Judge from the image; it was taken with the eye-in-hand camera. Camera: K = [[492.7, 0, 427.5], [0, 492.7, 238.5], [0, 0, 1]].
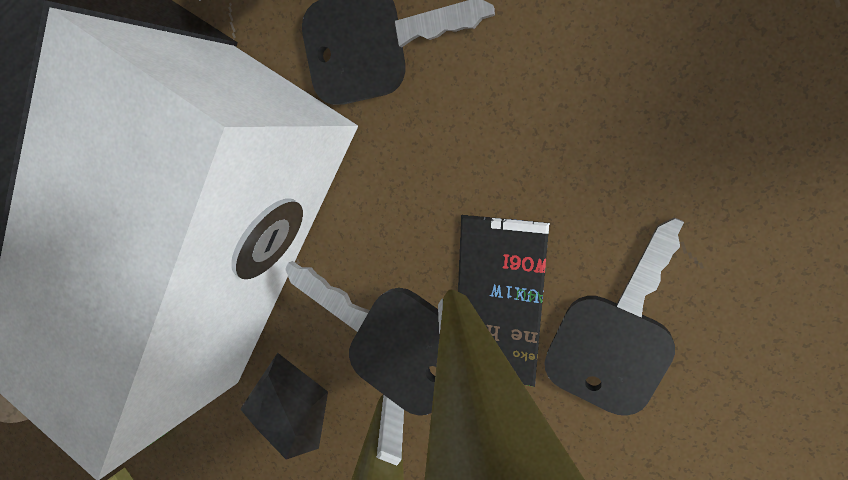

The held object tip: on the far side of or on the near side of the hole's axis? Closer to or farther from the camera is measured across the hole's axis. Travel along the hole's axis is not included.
far side

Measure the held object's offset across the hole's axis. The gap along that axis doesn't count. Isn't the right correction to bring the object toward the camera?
Yes

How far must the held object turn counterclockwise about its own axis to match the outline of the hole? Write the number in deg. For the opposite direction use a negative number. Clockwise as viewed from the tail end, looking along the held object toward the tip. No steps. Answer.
+1

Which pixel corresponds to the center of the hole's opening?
(271, 240)

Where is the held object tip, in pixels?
(288, 264)

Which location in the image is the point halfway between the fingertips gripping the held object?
(420, 349)

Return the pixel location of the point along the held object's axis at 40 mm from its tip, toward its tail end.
(419, 359)

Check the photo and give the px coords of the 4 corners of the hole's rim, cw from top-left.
(273, 230), (279, 228), (269, 250), (263, 252)

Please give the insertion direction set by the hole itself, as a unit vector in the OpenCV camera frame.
[-0.82, -0.55, 0.17]

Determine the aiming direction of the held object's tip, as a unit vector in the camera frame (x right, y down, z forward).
[-0.82, -0.55, 0.17]

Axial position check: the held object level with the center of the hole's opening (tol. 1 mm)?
no

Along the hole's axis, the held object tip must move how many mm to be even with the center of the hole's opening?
6.6 mm

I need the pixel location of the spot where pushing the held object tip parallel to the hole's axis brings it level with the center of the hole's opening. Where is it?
(268, 250)
